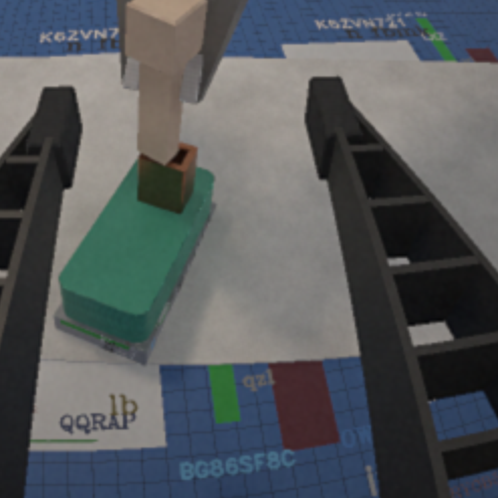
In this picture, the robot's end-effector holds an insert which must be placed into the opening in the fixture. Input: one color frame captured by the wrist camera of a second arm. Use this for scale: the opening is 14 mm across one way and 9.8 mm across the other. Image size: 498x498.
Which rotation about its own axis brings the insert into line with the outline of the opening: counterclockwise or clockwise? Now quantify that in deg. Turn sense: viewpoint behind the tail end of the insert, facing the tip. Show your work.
Across its tip, its midline runs from (143, 143) to (171, 158)
Matched to the opening, that would run from (142, 145) to (173, 156)
So it's rolled about 12° clockwise
So: counterclockwise, 12°
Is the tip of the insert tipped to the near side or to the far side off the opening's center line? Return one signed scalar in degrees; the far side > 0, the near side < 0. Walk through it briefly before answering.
Tip at (157, 150)
50 mm back along its center line: (163, 53)
If it were straight, that would be at (162, 44)
The difference has a component of 8.1 px to the near side
At about 1.44 px/mm, that's 8.1 / 1.44 = 5.6 mm
Its tail end leans asin(5.6 / 50) = 6° that way, so its tip points to the far side
So: 6
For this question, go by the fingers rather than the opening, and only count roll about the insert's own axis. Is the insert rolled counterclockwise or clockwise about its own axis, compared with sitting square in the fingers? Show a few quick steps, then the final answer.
Across its tip, its midline runs from (143, 143) to (171, 158)
Square in the fingers, that would run from (142, 145) to (173, 156)
So it's rolled about 12° clockwise
So: clockwise
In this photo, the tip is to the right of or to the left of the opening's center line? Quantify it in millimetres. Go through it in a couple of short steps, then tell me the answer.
Tip at (157, 150), opening at (168, 152)
Gap along the axis ≈ 2.0 mm
Pushed straight in, it lands at (157, 154)
Its miss has a component of 10.9 px left
Scale that way ≈ 2.42 px/mm
Offset = 10.9 / 2.42 = 4.5 mm
So: left, 4.5 mm
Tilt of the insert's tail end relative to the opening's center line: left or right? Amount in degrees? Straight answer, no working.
right, 1°
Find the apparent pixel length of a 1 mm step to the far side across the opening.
1.6
